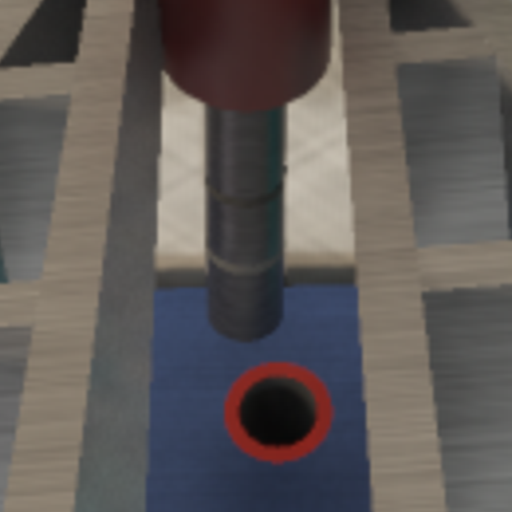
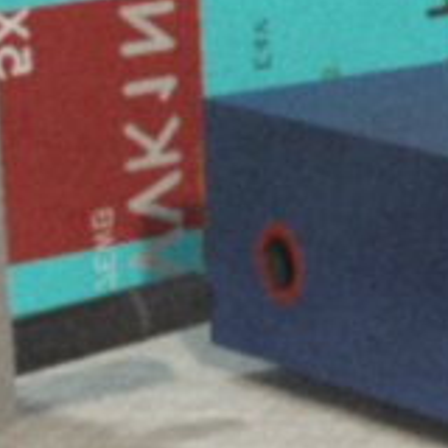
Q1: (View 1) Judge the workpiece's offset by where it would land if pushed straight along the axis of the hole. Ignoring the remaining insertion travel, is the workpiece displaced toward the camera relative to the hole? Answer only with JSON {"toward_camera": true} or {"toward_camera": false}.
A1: {"toward_camera": false}
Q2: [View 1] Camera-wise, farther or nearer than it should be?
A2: Farther
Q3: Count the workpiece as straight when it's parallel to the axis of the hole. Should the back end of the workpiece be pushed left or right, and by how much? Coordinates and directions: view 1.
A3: Left, 3°
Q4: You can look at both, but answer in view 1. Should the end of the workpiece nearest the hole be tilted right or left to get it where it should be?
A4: right
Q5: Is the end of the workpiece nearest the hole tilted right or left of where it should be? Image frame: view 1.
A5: left
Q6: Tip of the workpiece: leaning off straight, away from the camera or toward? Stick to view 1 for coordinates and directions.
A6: Toward
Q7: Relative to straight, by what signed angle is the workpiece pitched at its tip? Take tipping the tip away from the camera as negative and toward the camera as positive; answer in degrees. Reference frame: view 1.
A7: +5°
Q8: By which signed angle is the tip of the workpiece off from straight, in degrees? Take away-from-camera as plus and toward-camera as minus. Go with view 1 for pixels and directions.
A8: -5°
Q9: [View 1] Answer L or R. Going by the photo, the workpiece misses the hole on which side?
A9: L
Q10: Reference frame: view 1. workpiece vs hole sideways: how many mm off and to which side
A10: 2.3 mm, left
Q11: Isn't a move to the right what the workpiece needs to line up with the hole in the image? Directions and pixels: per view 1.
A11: Yes
